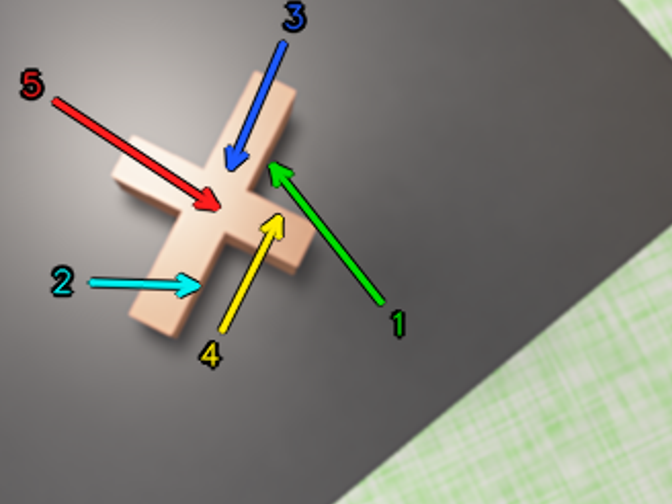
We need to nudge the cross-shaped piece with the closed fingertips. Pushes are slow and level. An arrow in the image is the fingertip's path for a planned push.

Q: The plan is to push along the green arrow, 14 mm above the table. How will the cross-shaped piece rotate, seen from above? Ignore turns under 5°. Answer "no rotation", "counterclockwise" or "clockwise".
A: counterclockwise
